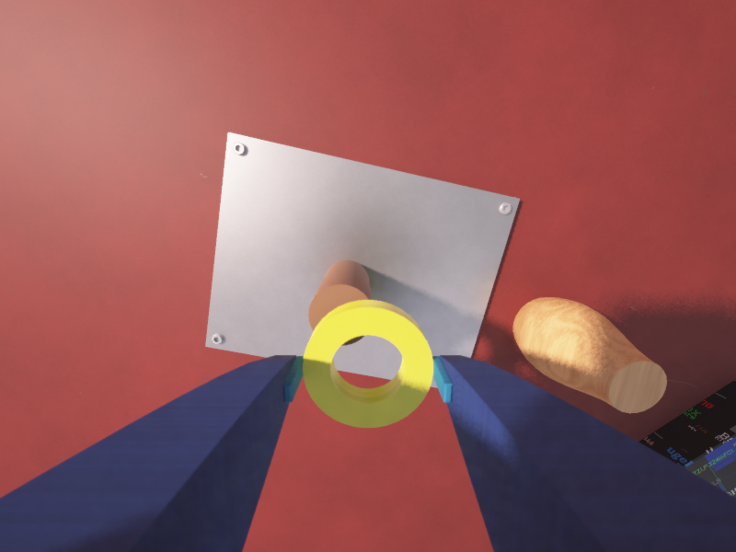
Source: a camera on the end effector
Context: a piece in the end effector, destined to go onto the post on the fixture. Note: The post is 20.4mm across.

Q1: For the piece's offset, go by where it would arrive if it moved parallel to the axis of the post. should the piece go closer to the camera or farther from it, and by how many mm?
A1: closer to the camera, 13 mm
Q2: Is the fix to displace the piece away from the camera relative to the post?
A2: No
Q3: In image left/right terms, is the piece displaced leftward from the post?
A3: No
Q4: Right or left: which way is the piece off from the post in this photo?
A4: It's off to the right.
